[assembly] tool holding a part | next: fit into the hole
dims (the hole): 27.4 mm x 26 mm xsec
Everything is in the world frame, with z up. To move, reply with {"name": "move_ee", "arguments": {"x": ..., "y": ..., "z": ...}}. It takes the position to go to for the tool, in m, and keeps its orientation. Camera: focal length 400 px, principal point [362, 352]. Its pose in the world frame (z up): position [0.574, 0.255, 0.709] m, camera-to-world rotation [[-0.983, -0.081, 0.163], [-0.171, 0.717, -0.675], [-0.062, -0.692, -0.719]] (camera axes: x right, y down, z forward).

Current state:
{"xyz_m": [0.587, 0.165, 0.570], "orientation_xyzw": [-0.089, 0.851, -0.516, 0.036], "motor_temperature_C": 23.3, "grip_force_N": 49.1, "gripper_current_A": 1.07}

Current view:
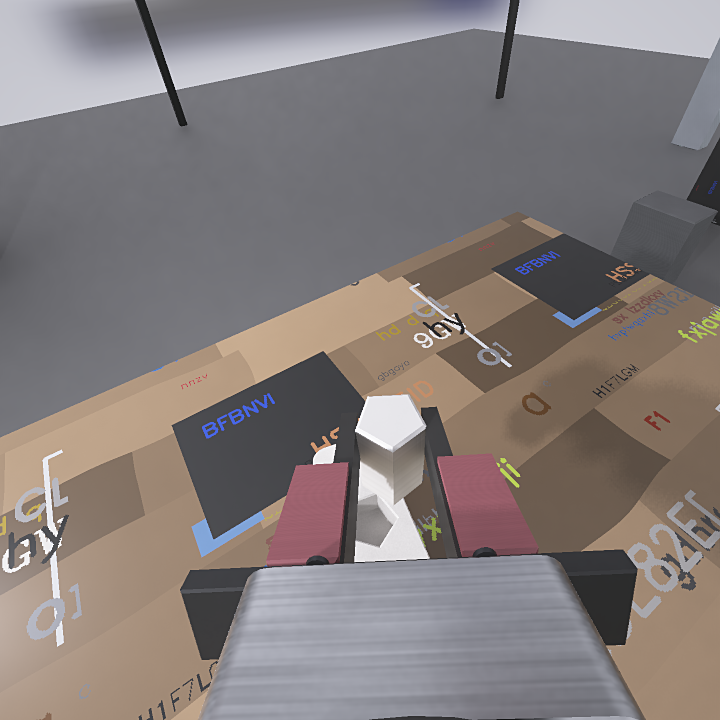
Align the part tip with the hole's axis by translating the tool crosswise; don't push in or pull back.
{"name": "move_ee", "arguments": {"x": 0.598, "y": 0.170, "z": 0.570}}
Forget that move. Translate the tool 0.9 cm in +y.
{"name": "move_ee", "arguments": {"x": 0.587, "y": 0.174, "z": 0.570}}
